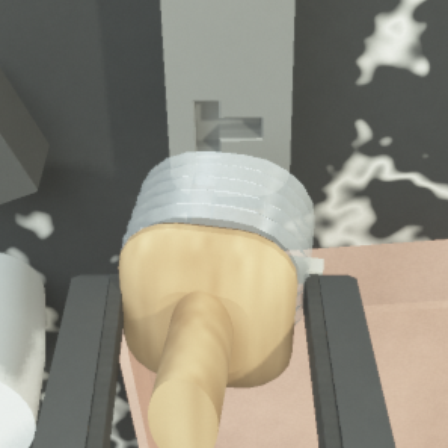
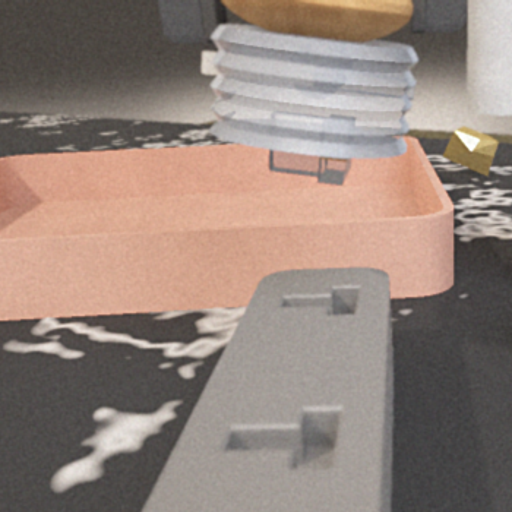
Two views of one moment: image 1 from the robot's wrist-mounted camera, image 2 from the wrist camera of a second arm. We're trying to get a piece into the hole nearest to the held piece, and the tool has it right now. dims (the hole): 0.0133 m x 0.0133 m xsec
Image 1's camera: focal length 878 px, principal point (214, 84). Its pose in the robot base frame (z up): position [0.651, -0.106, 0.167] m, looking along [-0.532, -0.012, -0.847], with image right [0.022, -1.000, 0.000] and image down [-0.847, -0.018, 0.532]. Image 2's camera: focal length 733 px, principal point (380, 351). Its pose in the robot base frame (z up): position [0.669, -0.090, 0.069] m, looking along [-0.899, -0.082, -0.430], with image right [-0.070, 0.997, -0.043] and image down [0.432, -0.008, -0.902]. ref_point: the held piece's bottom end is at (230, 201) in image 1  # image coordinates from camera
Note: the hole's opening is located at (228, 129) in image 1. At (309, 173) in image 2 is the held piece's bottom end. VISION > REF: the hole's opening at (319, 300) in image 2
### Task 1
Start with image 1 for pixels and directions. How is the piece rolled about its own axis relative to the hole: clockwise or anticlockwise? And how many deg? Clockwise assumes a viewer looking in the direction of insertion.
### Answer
2° clockwise
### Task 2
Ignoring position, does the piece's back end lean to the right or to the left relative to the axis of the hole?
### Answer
left
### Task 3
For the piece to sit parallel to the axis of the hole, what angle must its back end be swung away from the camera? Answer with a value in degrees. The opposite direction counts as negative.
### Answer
-1
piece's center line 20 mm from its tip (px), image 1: (213, 281)
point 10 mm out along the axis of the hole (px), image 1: (229, 159)
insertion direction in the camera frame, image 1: [0.00, -0.53, 0.85]
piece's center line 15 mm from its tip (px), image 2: (315, 77)
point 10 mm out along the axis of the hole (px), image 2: (314, 245)
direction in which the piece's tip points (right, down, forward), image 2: [-0.11, 0.90, 0.42]
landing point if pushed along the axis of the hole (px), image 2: (319, 299)
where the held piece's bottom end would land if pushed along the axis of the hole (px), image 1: (228, 130)
